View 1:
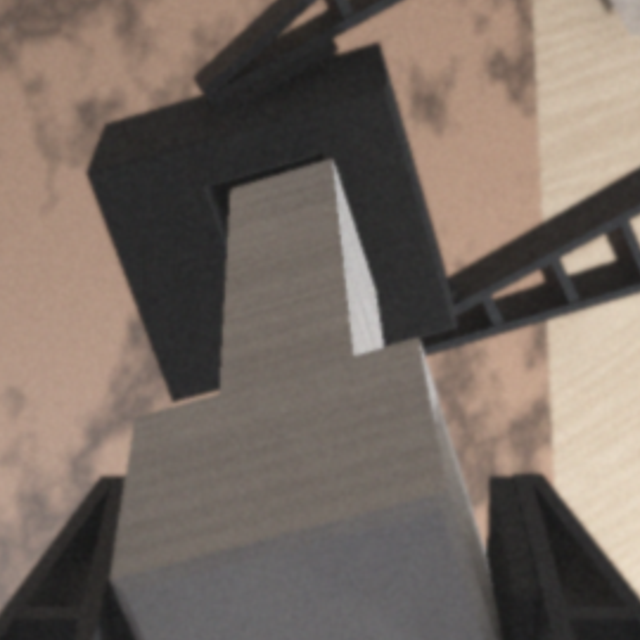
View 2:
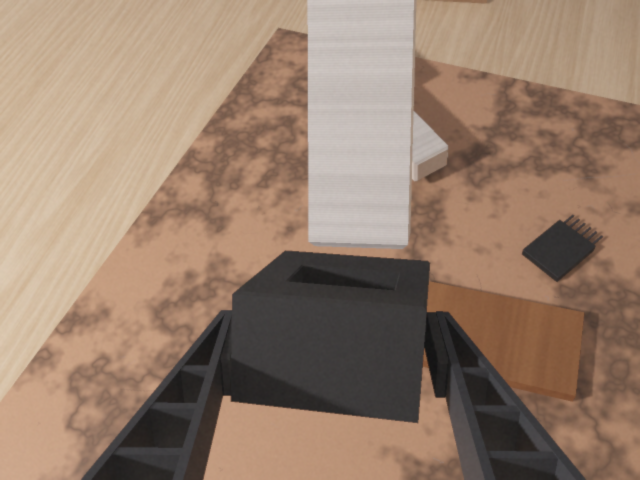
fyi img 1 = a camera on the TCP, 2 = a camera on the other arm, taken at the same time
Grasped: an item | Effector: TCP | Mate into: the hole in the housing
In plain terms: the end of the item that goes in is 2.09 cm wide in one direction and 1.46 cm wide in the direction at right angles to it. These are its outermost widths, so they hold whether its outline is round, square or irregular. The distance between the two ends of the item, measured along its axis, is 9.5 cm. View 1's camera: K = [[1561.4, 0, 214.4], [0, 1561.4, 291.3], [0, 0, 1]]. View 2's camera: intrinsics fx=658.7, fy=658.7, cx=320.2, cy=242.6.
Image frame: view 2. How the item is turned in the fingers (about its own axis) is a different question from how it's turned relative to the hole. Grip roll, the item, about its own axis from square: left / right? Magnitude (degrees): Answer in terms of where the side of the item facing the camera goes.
16 deg right

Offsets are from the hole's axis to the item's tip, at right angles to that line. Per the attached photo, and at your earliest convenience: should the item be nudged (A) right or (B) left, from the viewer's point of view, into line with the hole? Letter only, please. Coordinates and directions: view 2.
B

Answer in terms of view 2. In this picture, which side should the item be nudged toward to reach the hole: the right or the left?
It should be nudged toward the left.

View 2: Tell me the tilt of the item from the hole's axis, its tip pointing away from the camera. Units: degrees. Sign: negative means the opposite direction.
+1

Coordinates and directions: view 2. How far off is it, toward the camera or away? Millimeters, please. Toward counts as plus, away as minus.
+4 mm
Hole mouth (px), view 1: x=287, y=243
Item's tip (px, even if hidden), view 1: x=303, y=237
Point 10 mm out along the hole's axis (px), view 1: x=286, y=270
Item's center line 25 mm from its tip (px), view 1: x=308, y=316
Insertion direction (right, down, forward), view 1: [0.05, -0.40, 0.91]
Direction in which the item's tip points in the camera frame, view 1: [0.03, -0.43, 0.90]
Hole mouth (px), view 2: x=345, y=276
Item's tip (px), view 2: x=361, y=242
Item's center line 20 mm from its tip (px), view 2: x=362, y=150
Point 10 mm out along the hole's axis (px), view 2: x=347, y=233
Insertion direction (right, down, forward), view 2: [-0.04, 0.98, 0.19]
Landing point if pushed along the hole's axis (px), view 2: x=359, y=281
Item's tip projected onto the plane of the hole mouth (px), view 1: x=303, y=214
